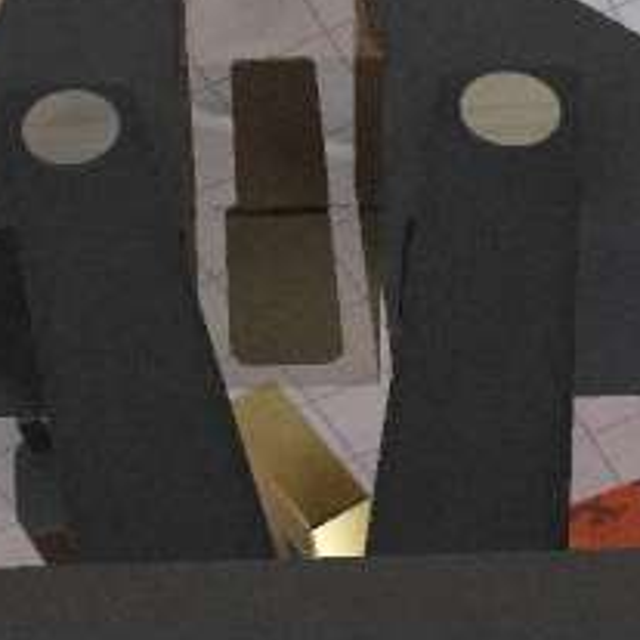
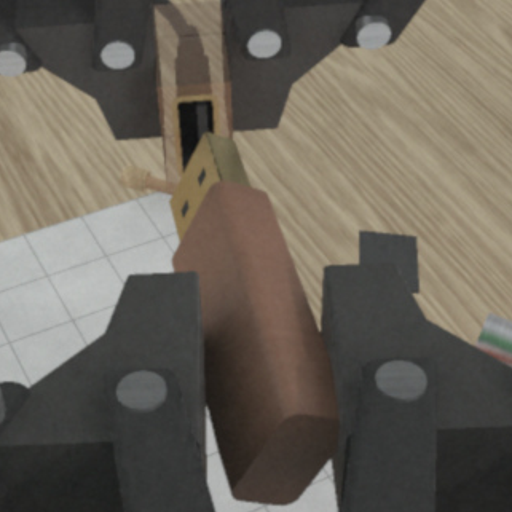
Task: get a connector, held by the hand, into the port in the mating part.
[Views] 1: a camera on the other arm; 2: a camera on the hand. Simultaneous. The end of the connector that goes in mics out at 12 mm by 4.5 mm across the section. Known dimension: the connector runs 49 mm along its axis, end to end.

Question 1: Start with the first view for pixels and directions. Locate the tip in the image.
(289, 449)
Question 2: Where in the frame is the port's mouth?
(281, 278)
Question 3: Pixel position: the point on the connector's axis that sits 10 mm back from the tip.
(312, 551)
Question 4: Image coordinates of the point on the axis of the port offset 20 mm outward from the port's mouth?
(287, 498)
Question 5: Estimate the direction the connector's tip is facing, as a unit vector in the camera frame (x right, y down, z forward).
[-0.20, -0.81, -0.55]
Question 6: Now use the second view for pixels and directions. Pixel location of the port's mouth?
(197, 138)
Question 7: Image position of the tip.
(201, 171)
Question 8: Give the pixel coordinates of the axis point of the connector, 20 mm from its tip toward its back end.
(231, 270)
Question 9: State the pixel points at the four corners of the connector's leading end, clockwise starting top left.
(204, 130), (235, 139), (197, 209), (168, 202)
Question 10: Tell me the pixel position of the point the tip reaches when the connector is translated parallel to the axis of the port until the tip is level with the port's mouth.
(196, 121)
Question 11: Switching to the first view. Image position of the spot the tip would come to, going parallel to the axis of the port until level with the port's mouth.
(285, 312)
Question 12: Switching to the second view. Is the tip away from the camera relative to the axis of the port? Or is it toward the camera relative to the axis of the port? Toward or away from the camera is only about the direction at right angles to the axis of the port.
toward
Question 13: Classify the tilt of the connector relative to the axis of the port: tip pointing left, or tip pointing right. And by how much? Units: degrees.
8° left
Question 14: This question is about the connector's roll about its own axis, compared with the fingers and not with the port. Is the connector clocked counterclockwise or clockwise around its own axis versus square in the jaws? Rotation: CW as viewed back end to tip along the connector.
clockwise
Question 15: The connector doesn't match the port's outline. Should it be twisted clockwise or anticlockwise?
anticlockwise
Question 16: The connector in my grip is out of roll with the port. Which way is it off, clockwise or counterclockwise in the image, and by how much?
Clockwise, by 28°.
